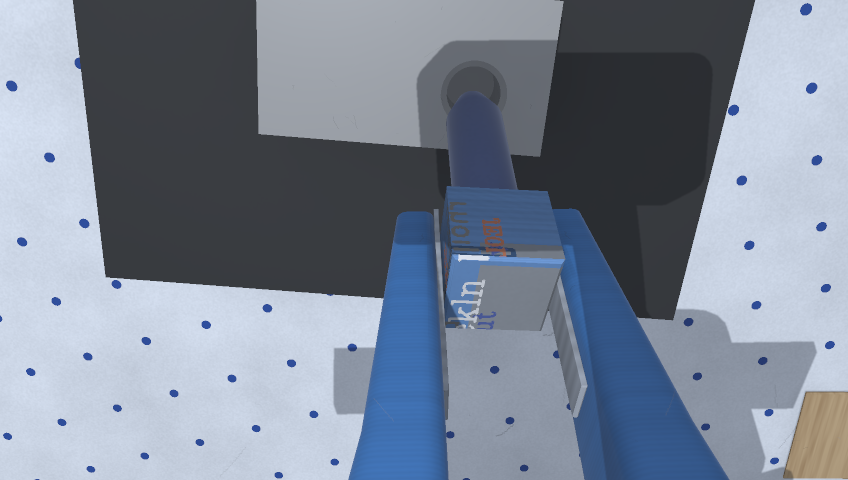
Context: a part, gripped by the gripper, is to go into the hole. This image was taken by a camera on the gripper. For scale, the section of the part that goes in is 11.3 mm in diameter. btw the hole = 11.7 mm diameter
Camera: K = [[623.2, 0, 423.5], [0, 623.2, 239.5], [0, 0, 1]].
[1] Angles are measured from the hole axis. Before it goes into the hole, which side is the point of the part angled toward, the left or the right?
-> It's angled toward the left.

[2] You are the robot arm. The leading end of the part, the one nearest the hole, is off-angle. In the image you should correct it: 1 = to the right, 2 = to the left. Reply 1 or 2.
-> 1

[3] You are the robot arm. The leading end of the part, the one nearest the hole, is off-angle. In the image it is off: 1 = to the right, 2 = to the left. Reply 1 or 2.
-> 2

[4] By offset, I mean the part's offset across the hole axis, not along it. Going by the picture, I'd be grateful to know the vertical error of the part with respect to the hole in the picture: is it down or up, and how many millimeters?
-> Down, 1.1 mm

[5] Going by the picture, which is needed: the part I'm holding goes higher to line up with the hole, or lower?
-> higher

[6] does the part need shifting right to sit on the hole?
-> yes

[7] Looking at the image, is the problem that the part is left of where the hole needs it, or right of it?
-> It's left of it.

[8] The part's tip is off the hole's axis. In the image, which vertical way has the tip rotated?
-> Up

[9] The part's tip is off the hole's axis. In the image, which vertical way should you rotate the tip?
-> Down
